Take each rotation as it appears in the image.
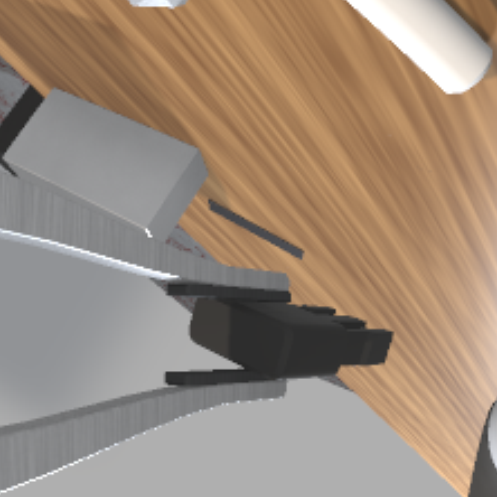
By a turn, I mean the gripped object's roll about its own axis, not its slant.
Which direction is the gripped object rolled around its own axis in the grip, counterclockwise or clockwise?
Clockwise
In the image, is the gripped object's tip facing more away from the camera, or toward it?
Away
